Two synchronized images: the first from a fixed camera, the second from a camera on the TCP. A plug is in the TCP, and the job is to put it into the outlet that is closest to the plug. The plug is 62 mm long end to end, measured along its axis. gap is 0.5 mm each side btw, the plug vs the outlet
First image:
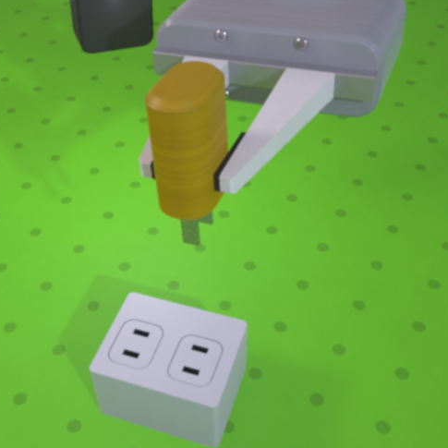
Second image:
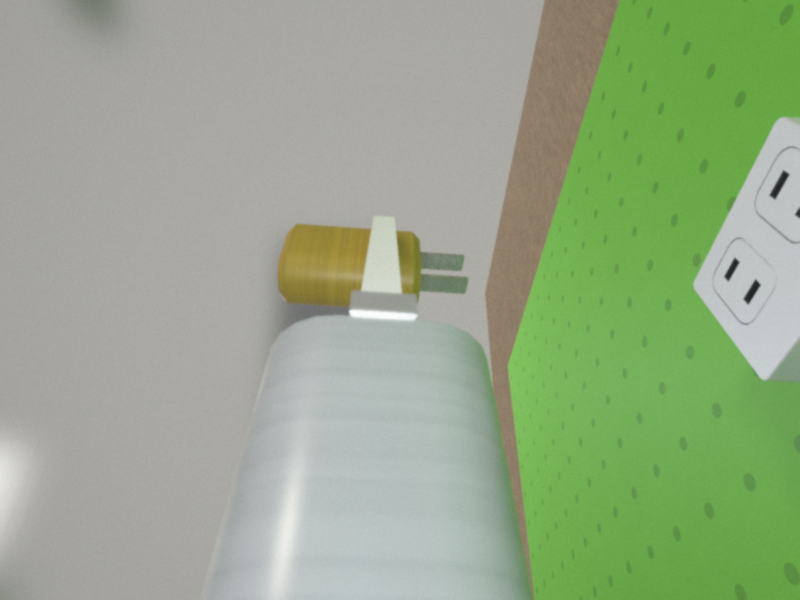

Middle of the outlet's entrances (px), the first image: [195, 359]
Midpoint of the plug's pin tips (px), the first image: [198, 233]
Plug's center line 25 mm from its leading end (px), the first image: [193, 177]
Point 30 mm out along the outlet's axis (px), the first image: [193, 320]
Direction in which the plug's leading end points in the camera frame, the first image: [0.07, 0.77, 0.64]
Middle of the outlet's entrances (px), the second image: [741, 280]
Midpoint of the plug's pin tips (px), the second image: [464, 274]
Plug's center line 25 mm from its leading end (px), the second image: [393, 269]
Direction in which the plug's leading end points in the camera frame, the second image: [1.00, 0.06, 0.05]
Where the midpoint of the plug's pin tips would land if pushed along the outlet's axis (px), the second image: [728, 287]
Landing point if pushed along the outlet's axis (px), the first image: [203, 369]
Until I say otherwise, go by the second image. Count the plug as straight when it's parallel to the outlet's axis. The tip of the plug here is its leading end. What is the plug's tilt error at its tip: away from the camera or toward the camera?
The tip is off by 5° away from the camera.
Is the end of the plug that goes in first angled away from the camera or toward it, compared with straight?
away
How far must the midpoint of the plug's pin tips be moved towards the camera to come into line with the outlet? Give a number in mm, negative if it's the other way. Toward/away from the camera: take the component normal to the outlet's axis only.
6.0
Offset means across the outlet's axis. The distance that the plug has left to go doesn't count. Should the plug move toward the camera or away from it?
toward
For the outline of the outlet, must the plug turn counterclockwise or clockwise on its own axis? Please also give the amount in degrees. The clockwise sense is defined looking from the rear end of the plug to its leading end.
3° counterclockwise
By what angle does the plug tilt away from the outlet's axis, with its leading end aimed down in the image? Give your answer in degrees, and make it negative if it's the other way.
1
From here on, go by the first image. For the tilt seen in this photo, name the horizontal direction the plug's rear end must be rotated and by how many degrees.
Right, 2°
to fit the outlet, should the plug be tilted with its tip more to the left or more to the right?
left
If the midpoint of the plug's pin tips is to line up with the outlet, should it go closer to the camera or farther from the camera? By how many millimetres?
5.3 mm farther
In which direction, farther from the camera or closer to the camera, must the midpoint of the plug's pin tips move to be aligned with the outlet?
Farther
